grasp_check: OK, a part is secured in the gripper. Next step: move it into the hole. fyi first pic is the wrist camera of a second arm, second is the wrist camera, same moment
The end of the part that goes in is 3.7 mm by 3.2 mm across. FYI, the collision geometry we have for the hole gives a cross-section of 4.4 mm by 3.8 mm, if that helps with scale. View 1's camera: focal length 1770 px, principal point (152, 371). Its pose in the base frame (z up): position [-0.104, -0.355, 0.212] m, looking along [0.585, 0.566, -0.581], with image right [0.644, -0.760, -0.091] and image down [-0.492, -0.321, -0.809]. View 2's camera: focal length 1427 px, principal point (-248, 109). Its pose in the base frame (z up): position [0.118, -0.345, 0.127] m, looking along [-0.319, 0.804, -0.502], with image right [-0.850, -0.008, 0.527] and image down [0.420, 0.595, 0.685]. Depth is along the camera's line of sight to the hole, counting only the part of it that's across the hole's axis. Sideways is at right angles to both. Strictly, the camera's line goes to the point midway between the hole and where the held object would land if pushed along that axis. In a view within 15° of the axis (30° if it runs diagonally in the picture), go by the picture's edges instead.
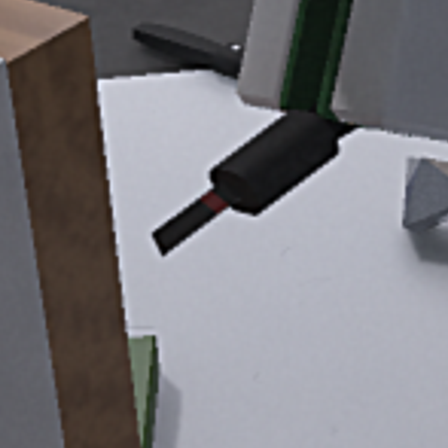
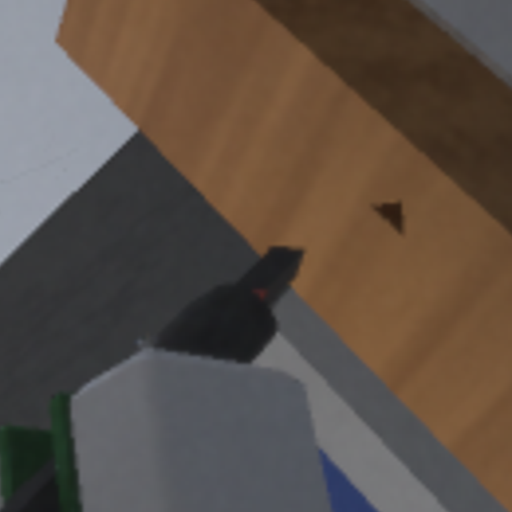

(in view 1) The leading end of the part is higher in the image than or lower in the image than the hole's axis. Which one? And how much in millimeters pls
Lower, 2.8 mm

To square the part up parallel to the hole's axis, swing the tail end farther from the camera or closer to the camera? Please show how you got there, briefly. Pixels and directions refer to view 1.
Tip at (160, 247)
20 mm back along its center line: (276, 160)
If it were straight, that would be at (257, 179)
The difference has a component of 32.1 px closer to the camera
At about 5.22 px/mm, that's 32.1 / 5.22 = 6.1 mm
Its tail end leans asin(6.1 / 20) = 18° that way, so its tip points farther from the camera
So: Farther

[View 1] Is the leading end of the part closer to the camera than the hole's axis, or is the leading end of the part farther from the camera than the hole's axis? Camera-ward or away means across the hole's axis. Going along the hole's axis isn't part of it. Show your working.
View 1: tip at (160, 247), hole at (63, 287)
View 2: tip at (292, 256), hole at (391, 215)
Let g be the gap along the axis, d the offset away from view 1's camera, and s the offset downward in view 1
s ≈ 2.8 mm
In view 1 it looks 12.9 mm out along the axis: 0.82 g - 0.58 d = 12.9
In view 2 it looks 9.7 mm out along the axis: 0.79 g + 0.54 d - 0.28 s = 9.7
Solving: g = 14.5 mm, d = -1.8 mm
So: Closer

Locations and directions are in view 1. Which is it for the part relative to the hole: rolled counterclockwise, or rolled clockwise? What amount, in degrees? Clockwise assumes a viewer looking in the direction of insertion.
Unclear from this view: probably between 22° clockwise and 11° counterclockwise. I'd look again from closer, or from another side.
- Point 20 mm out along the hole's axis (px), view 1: (168, 214)
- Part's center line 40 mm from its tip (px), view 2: (61, 496)
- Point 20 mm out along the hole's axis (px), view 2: (247, 305)
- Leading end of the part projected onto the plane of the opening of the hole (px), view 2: (396, 191)
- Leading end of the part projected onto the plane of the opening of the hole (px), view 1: (83, 301)

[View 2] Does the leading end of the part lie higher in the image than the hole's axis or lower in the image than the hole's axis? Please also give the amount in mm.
Higher, 1.7 mm

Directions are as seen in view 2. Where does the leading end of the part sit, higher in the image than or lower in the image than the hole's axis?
Higher
